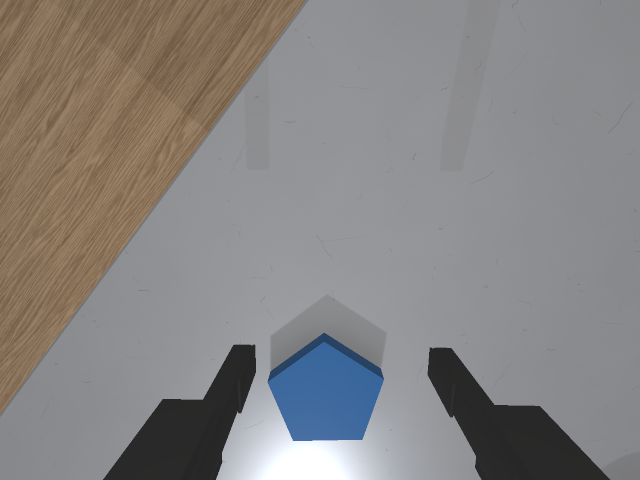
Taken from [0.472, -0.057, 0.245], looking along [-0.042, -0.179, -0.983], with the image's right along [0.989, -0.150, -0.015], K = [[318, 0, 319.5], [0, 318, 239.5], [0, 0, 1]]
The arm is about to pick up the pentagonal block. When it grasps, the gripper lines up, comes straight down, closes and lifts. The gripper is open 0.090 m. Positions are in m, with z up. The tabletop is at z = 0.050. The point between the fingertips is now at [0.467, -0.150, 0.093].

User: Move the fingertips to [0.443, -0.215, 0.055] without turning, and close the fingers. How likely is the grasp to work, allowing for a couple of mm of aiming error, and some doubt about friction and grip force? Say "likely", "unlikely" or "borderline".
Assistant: likely

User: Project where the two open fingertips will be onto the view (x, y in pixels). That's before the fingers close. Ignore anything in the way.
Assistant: [250, 419] and [383, 421]

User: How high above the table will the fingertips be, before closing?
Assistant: 0.005 m
